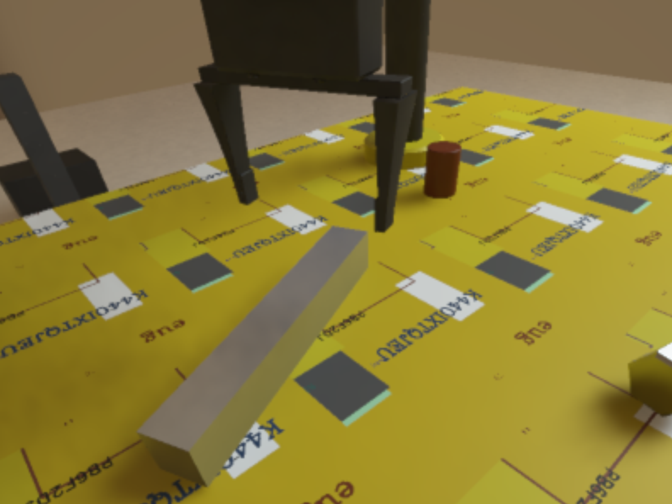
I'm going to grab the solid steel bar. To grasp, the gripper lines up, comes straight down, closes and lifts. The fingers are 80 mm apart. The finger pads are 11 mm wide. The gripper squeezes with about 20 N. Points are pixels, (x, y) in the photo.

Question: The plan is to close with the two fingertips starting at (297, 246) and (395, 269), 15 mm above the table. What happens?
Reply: It swings in the fingers, since they grip too far from its center of mass.
